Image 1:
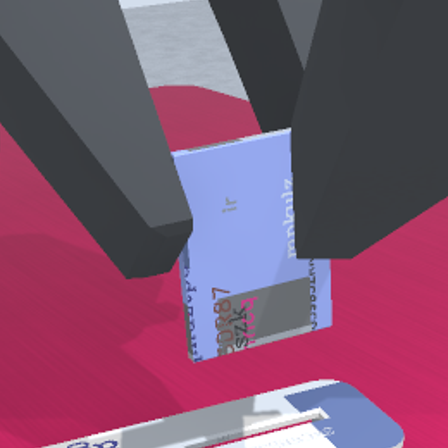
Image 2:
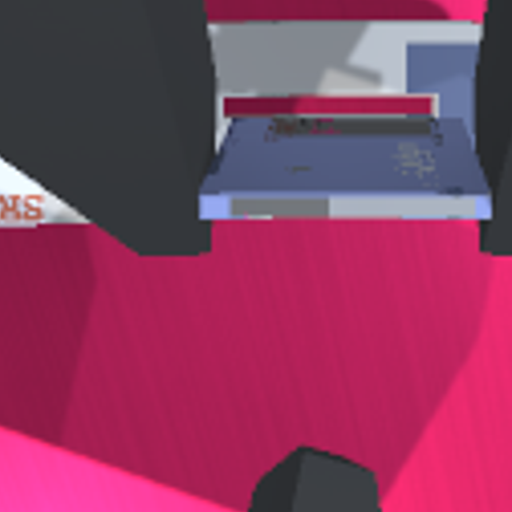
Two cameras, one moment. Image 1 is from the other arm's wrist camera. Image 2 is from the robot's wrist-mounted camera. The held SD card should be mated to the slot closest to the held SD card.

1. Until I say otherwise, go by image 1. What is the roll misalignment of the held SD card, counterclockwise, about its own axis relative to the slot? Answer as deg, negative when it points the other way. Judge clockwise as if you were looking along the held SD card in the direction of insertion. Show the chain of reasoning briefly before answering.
Across its leading end, its midline runs from (191, 361) to (328, 324)
Matched to the slot, that would run from (191, 361) to (328, 324)
So it's rolled about 0°
=> 0
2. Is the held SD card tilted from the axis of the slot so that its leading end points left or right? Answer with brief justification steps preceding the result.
Leading end at (261, 342)
30 mm back along its center line: (249, 152)
If it were straight, that would be at (263, 154)
The difference has a component of 14.4 px left
At about 7.06 px/mm, that's 14.4 / 7.06 = 2.0 mm
Its tail end leans asin(2.0 / 30) = 4° that way, so its leading end points right
=> right
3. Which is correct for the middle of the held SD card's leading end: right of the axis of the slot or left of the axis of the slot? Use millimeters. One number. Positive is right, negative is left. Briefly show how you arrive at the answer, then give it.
Leading end at (261, 342), slot at (256, 430)
Gap along the axis ≈ 14.8 mm
Pushed straight in, it lands at (260, 422)
Its miss has a component of 4.1 px right
Scale that way ≈ 6.16 px/mm
Offset = 4.1 / 6.16 = 0.7 mm
=> +0.7
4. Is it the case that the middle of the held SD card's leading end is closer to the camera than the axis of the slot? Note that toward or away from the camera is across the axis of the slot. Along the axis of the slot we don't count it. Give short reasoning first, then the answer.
Image 1: leading end at (261, 342), slot at (256, 430)
Image 2: leading end at (347, 126), slot at (328, 107)
Let g be the gap along the axis, d the offset away from image 1's camera, and s the offset to the right in image 1
s ≈ 0.7 mm
In image 1 it looks 13.8 mm out along the axis: 0.84 g + 0.54 d = 13.8
In image 2 it looks 2.2 mm out along the axis: 0.26 g - 0.83 d + 0.49 s = 2.2
Solving: g = 14.9 mm, d = 2.4 mm
=> no
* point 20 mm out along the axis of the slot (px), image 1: (257, 319)
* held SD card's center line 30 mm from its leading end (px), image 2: (344, 200)
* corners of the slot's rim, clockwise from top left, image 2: (222, 98), (434, 96), (433, 117), (223, 119)
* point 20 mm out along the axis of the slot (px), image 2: (332, 158)
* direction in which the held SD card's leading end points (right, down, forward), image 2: [0.01, -0.43, 0.91]
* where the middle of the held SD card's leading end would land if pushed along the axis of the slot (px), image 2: (343, 91)
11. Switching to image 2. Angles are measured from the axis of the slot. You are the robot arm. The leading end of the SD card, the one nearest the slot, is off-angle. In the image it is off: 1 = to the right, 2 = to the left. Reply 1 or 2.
1
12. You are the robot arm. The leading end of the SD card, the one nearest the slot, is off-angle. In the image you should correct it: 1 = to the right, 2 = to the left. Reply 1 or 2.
2
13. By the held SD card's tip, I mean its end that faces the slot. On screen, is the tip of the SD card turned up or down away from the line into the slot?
down
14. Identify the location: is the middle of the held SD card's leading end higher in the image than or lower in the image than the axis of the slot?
higher
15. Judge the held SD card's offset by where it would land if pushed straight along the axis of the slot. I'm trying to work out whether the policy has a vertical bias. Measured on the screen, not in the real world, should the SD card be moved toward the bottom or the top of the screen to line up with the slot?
Bottom
